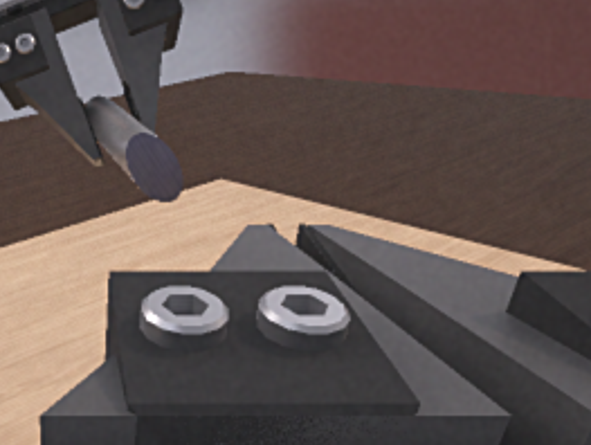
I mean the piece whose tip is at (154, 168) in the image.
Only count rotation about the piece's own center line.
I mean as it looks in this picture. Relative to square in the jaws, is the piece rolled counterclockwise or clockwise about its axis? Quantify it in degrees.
counterclockwise, 14.2°
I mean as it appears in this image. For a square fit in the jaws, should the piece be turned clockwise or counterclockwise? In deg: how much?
clockwise, 14.2°
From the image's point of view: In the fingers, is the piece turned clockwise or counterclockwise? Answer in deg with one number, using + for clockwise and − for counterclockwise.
-14.2
